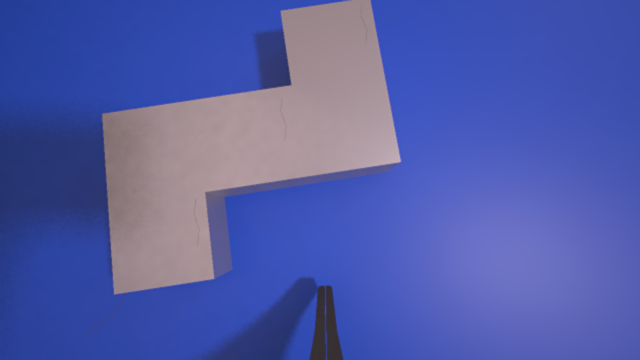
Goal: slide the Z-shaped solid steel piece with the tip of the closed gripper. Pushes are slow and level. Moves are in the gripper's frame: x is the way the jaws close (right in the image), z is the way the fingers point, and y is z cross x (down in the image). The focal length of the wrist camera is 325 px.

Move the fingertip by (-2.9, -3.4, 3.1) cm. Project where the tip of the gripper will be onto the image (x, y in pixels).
(229, 139)

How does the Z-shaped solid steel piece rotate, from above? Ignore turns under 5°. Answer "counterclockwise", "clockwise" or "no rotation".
clockwise

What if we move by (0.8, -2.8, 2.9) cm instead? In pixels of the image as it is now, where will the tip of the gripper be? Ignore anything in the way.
(347, 158)
